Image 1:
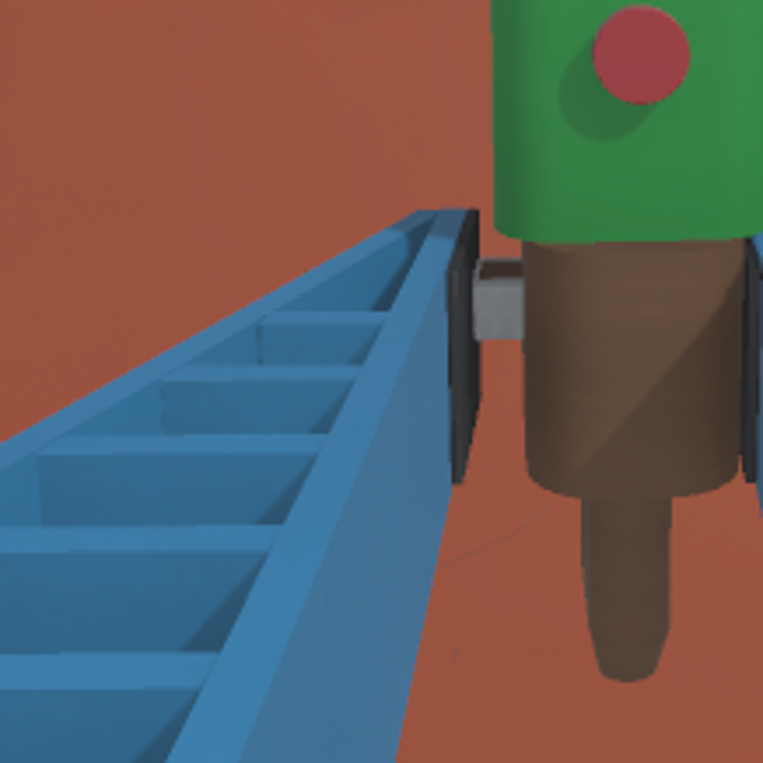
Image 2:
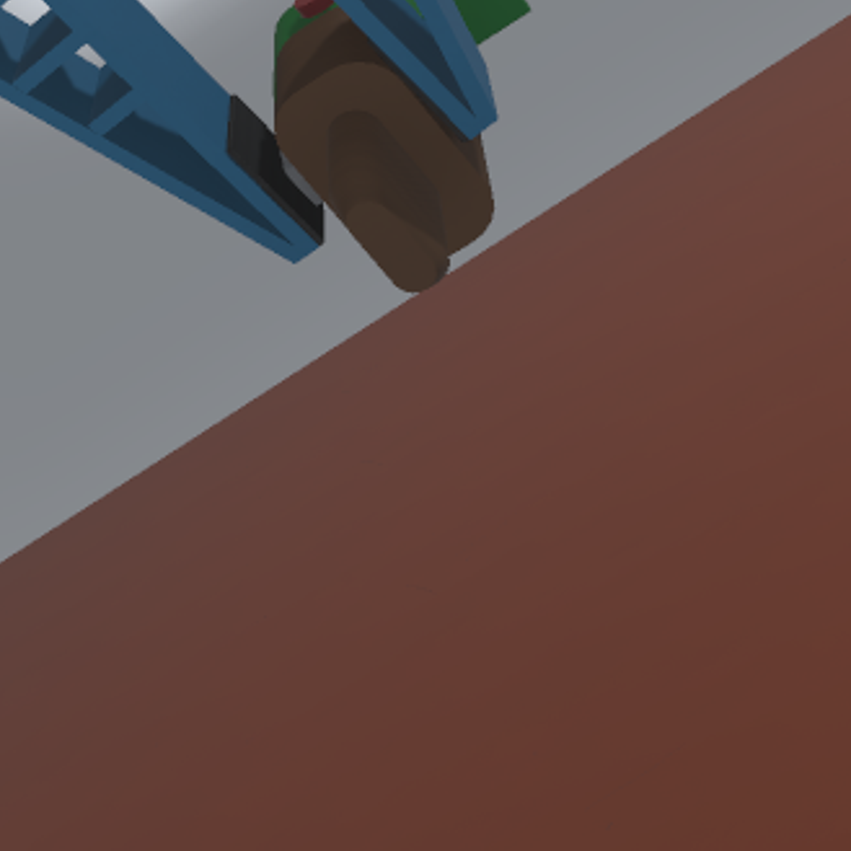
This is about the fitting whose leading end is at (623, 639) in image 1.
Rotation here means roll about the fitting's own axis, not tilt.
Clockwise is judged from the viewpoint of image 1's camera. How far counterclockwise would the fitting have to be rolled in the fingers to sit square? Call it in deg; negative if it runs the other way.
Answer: -4
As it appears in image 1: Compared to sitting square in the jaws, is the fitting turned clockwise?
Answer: No
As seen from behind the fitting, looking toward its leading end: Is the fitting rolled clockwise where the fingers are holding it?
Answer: No
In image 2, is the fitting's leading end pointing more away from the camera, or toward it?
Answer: Toward
